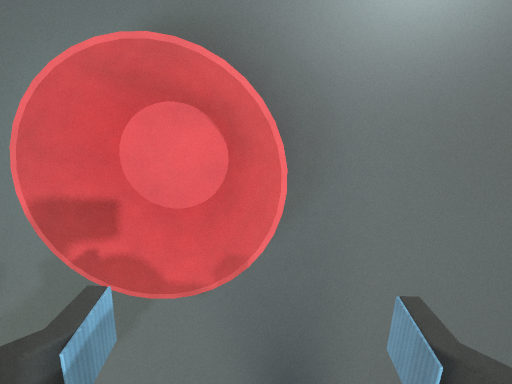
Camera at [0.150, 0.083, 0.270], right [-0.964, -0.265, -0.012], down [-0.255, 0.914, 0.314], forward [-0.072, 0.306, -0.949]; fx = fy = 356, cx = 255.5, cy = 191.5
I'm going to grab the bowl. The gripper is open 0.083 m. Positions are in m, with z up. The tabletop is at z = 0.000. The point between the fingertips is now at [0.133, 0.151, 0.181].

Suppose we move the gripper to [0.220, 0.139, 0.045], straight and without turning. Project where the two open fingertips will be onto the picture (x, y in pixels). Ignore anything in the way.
[64, 129] and [195, 133]

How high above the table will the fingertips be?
0.045 m

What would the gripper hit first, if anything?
The bowl
